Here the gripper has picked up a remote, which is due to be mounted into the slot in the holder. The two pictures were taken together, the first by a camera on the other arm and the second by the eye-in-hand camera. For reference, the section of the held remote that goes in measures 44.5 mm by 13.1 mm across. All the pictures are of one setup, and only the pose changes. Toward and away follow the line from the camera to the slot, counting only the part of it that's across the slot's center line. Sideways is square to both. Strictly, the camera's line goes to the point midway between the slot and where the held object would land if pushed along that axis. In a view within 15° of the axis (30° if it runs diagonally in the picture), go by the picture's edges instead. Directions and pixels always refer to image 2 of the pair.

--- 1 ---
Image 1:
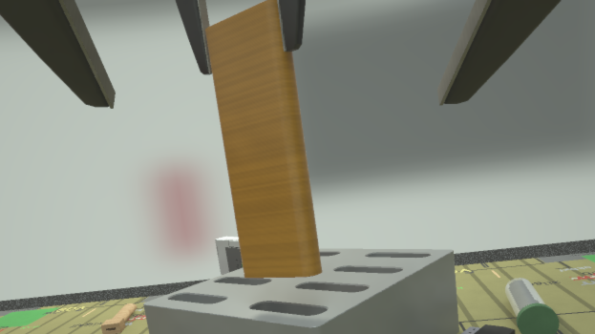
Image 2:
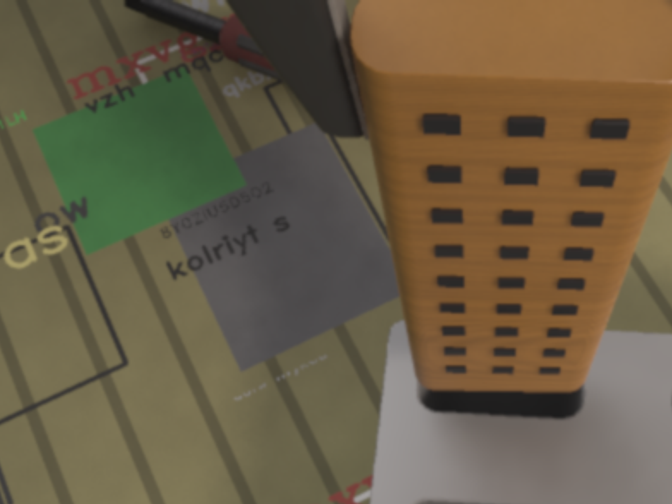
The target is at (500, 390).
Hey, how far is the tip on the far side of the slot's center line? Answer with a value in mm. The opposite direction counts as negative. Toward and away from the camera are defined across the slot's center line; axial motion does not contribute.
0.0
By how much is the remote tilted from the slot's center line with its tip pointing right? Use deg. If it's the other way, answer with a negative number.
-2
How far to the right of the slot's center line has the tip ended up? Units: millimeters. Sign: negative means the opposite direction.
0.3
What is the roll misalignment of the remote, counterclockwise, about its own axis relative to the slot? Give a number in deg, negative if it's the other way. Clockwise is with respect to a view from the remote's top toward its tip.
3

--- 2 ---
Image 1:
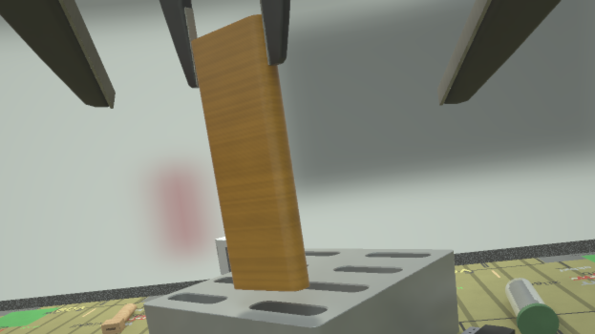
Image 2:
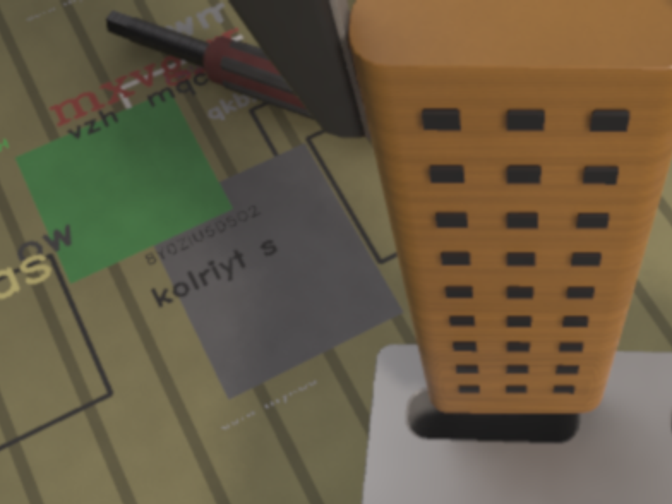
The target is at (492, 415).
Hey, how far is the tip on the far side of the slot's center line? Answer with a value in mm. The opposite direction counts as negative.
2.5
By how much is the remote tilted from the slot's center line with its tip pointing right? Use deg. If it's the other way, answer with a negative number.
-1
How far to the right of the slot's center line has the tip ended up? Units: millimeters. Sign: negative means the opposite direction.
6.5
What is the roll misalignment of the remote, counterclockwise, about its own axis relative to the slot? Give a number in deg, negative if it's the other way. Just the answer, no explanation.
2

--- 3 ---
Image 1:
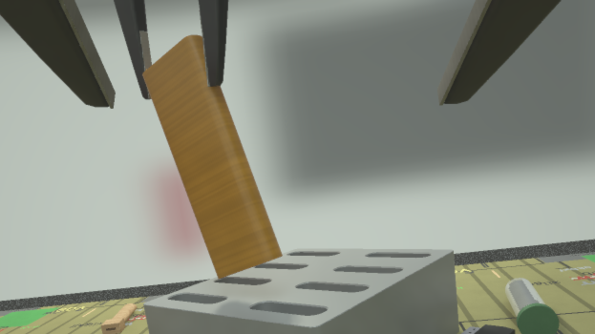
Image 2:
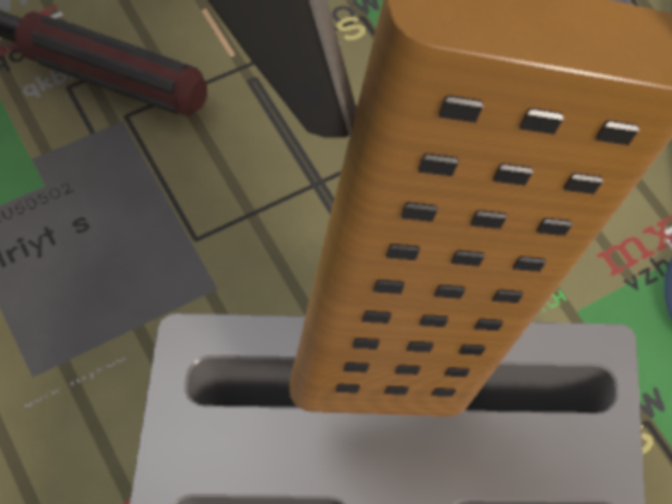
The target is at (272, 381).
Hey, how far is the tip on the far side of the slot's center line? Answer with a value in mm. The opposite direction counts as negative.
-20.5
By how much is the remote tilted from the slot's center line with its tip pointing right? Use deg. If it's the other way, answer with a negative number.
-15
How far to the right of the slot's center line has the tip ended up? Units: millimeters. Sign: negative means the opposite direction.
25.0
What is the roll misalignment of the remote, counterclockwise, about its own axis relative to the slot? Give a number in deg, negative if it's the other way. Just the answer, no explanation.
5

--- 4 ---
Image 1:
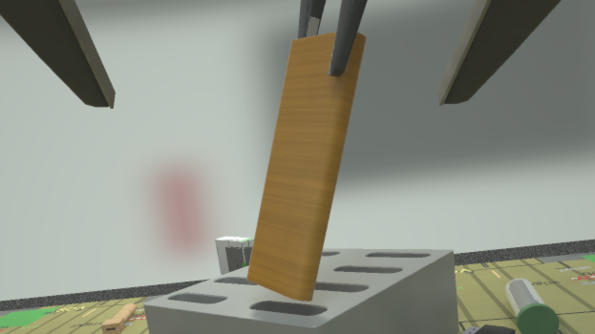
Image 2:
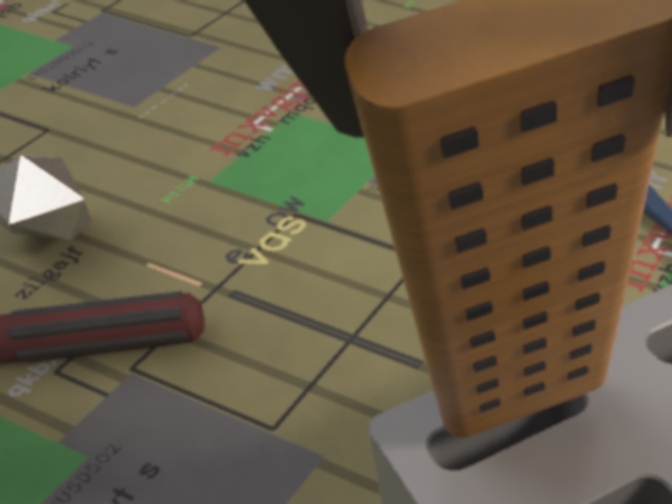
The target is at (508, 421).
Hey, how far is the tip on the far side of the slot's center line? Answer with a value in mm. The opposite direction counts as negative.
2.4
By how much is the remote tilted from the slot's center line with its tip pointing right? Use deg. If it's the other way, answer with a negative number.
1
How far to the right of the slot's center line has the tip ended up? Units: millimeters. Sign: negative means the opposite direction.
3.8
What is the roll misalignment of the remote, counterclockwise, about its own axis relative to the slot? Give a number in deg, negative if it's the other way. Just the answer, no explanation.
-11
